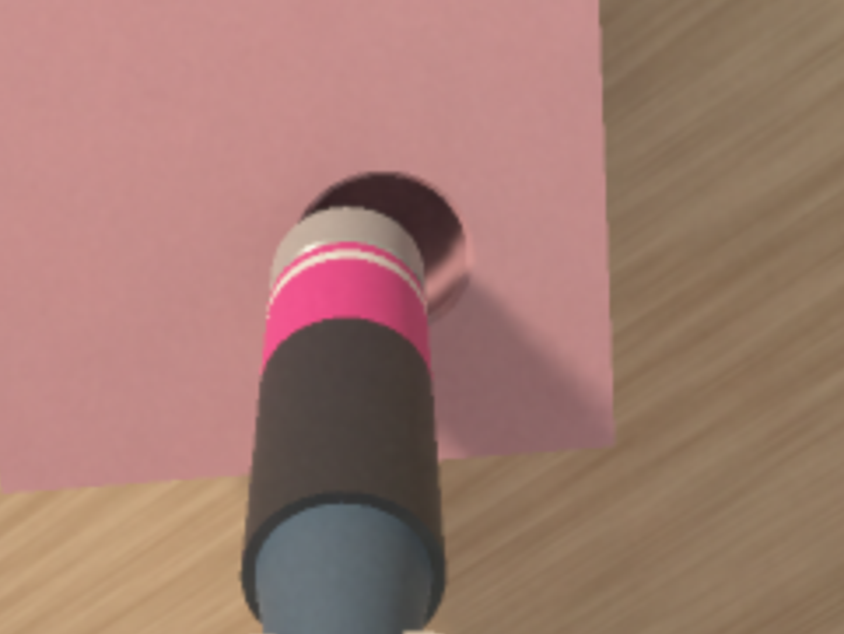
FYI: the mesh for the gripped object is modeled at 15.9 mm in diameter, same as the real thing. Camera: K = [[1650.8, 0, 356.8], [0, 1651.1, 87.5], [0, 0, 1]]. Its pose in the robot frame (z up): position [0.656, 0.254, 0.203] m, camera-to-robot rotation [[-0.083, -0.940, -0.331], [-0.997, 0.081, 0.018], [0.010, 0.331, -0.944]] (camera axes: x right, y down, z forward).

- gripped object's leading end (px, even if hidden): (348, 271)
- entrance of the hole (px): (382, 255)
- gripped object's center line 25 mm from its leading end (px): (346, 403)
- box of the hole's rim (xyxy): [298, 177, 466, 331]
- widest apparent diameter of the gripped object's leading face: 132 px
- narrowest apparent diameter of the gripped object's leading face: 116 px
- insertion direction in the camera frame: [-0.01, -0.33, 0.94]
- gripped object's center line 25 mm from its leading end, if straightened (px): (349, 392)
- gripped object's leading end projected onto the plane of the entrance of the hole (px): (347, 257)
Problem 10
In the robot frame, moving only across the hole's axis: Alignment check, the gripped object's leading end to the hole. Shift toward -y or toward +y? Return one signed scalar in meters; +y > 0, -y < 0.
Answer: -0.0037
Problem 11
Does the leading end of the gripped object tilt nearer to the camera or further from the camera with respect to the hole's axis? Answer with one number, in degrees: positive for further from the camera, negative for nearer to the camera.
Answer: -3
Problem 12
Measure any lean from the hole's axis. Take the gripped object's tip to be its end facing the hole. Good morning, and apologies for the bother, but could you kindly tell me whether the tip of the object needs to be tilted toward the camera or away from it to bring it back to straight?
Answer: Away
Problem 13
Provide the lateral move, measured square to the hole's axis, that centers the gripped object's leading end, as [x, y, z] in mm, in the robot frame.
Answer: [-0.1, -3.7, 0.0]
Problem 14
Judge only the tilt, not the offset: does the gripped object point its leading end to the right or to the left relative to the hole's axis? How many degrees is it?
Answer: 1 degree right
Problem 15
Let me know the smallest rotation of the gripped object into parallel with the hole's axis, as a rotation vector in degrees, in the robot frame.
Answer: [1, 3, 0]
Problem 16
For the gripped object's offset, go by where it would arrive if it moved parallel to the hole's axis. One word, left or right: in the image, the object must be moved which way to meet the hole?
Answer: right
